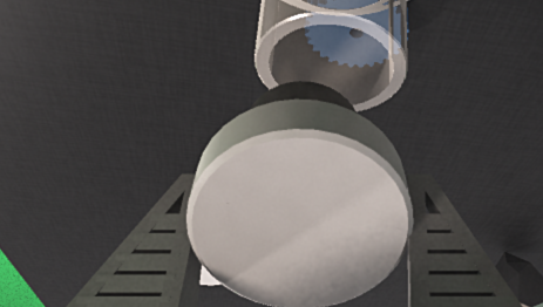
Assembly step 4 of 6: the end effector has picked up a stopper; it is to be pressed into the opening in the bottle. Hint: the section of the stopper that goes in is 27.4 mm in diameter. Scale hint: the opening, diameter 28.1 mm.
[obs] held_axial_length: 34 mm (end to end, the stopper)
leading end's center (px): (303, 135)
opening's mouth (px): (331, 69)
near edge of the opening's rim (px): (335, 24)
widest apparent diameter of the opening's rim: 125 px
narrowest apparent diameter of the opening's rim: 82 px
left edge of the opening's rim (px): (268, 63)
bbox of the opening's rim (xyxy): [268, 24, 393, 106]
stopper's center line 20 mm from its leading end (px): (302, 186)
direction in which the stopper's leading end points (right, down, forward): [-0.10, -0.57, 0.81]
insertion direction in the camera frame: [0.00, -0.88, 0.47]
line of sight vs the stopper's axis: 29 degrees
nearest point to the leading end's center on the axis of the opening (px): (328, 133)

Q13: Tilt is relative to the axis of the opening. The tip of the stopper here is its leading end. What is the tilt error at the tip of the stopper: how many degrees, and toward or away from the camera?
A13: 27° away from the camera

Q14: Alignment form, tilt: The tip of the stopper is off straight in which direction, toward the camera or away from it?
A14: The tip is off straight by 27° away from the camera.

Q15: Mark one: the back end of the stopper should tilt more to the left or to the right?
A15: left

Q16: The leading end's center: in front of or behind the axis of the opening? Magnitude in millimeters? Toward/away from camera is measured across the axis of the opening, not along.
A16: 1.5 mm behind
